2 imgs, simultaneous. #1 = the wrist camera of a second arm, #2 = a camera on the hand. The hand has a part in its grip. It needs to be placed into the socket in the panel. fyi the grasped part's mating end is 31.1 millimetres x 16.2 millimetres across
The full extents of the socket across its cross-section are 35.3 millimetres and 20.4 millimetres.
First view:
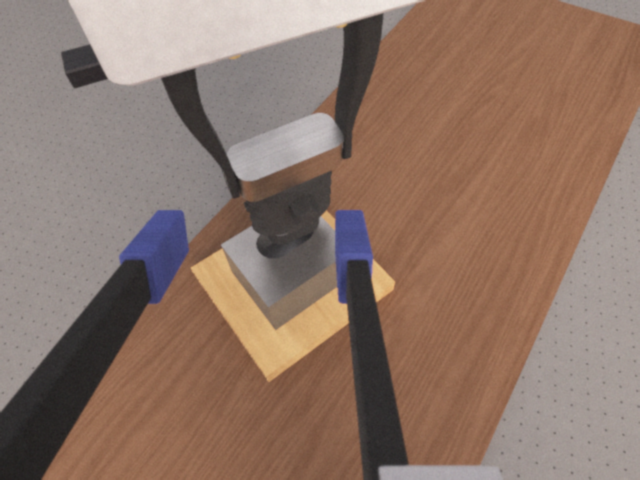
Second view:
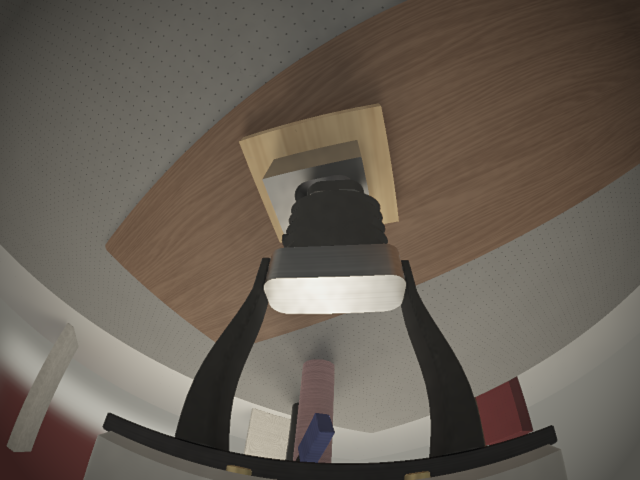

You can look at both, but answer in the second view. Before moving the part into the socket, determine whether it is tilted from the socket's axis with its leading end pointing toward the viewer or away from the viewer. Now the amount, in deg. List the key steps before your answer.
If it were straight, the part would be seen about 27° from end-on
It's seen about 31° from end-on
Its back end leans 31 - 27 = 4° away from the viewer, so its leading end points toward the viewer
Answer: Toward, 4°
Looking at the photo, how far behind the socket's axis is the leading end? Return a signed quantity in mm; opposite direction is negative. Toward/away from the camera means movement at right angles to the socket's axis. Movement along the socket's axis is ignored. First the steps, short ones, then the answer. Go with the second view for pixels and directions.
The second view: leading end at (335, 192), socket at (325, 194)
The first view: leading end at (293, 227), socket at (285, 235)
Let g be the gap along the axis, d the offset away from the second view's camera, and s the offset to the right in the second view
s ≈ 5.6 mm
In the second view it looks -1.4 mm out along the axis: 0.46 g + 0.89 d - 0.04 s = -1.4
In the first view it looks 3.9 mm out along the axis: 0.55 g - 0.82 d + 0.15 s = 3.9
Solving: g = 2.0 mm, d = -2.4 mm
Answer: -2.4
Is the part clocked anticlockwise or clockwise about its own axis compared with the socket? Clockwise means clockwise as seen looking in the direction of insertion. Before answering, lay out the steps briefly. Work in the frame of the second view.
Across its leading end, its midline runs from (309, 193) to (362, 191)
Matched to the socket, that would run from (310, 197) to (361, 187)
So it's rolled about 10° clockwise
Answer: Clockwise
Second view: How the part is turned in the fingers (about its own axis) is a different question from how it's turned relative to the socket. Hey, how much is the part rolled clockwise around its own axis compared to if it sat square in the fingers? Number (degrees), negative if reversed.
-4
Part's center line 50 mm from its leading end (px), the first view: (288, 173)
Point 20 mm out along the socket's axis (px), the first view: (281, 215)
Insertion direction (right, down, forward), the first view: [0.03, 0.53, 0.84]
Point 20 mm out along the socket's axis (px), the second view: (323, 212)
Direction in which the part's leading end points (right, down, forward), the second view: [0.05, -0.66, 0.75]
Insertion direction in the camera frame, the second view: [0.06, -0.60, 0.80]
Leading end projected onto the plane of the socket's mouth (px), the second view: (335, 190)
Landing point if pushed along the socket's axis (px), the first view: (293, 229)
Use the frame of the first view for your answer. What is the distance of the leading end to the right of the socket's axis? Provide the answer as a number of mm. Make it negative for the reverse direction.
5.1
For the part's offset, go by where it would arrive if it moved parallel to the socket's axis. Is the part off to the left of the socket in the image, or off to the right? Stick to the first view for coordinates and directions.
It's off to the right.
